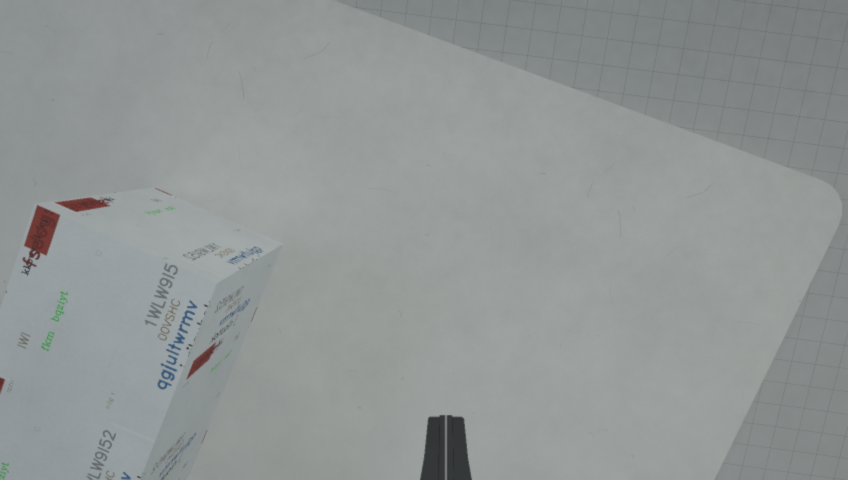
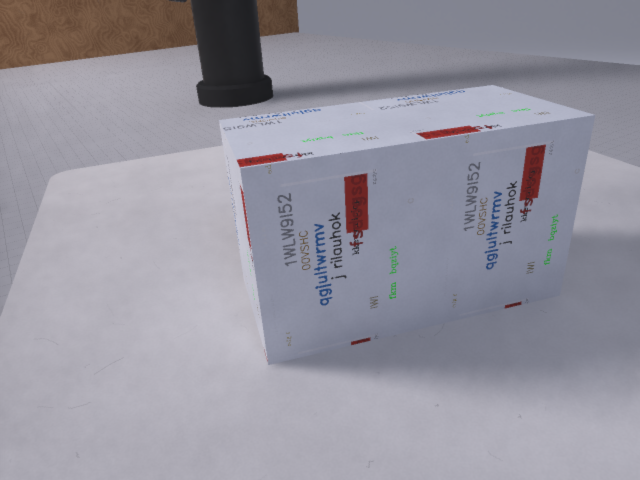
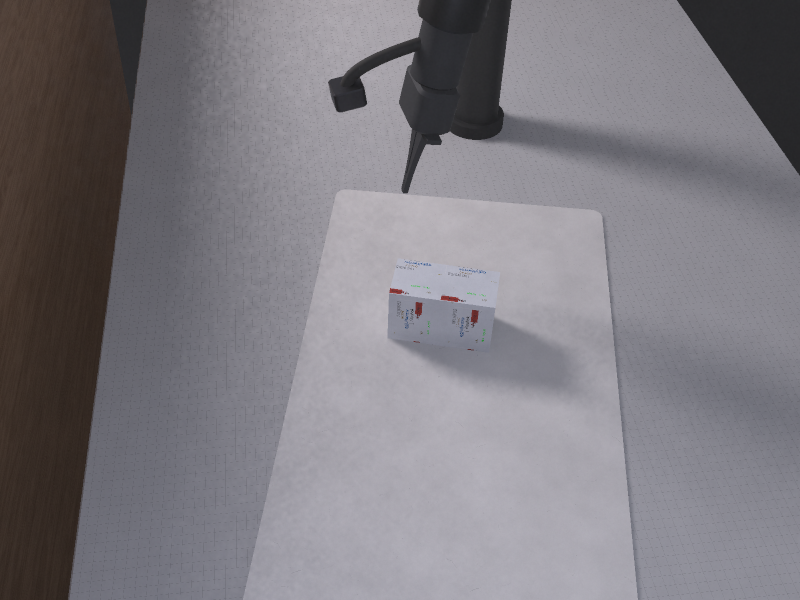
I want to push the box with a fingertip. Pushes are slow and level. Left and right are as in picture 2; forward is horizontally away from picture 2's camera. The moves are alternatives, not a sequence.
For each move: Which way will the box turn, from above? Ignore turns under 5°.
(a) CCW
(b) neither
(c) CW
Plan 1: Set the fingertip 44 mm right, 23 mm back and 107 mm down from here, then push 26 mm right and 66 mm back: a
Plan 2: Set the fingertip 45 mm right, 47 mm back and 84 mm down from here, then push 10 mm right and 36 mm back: a
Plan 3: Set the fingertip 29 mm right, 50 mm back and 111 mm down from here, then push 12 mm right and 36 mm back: a
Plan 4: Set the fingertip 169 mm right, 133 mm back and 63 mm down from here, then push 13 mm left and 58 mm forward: a
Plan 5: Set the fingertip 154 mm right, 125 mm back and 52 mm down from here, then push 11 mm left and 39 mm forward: a
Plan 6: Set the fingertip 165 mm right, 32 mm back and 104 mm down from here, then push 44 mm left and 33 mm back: b
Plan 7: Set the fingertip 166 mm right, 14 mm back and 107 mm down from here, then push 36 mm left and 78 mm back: c
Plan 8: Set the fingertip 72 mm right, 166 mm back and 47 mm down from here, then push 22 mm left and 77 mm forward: c
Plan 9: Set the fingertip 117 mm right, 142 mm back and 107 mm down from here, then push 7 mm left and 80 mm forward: a
